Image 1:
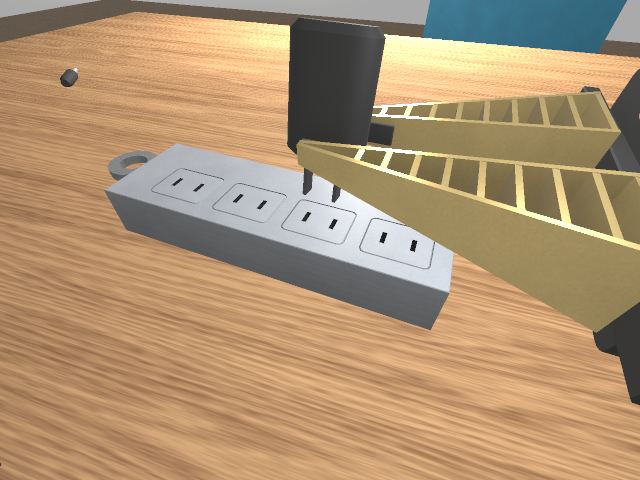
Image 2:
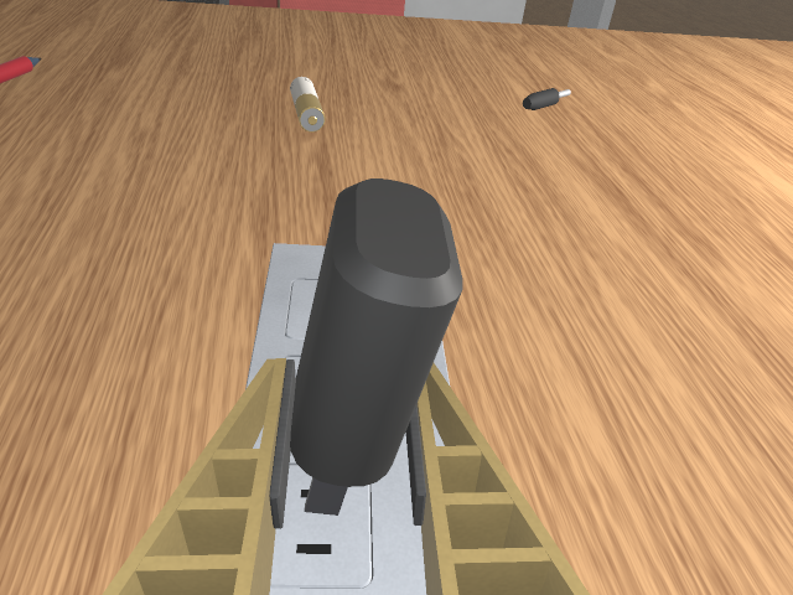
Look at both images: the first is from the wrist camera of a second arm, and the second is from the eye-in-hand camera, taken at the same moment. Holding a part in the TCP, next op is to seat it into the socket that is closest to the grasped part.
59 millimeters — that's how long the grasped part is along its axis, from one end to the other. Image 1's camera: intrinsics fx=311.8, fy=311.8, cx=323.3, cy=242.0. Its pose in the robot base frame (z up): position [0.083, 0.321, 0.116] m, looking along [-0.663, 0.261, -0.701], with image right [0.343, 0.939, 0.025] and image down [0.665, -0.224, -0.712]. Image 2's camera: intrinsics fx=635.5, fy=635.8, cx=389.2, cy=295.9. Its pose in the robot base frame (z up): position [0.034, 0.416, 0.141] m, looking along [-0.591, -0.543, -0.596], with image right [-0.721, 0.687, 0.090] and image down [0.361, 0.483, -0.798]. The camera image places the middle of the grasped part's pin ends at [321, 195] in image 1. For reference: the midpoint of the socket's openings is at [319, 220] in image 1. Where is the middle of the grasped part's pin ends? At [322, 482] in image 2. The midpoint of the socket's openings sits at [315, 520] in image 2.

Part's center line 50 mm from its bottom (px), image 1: [335, 57]
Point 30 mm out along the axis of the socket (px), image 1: [320, 159]
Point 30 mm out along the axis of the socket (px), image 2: [319, 419]
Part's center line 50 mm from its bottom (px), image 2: [384, 276]
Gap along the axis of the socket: 12.6 mm
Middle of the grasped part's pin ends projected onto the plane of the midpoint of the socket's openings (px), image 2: [320, 520]
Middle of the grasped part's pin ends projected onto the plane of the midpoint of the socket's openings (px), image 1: [320, 218]

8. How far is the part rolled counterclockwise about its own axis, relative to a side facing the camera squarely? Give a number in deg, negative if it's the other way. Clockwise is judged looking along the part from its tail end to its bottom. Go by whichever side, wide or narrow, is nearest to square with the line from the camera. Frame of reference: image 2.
12

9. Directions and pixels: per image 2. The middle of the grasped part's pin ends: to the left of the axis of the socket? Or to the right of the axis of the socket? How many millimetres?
Right, 1.1 mm

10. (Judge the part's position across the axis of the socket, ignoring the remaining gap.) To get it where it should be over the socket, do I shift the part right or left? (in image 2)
left

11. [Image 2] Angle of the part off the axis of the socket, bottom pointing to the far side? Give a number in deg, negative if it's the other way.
1

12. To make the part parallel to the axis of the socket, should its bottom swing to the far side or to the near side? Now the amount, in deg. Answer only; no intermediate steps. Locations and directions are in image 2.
Near side, 1°
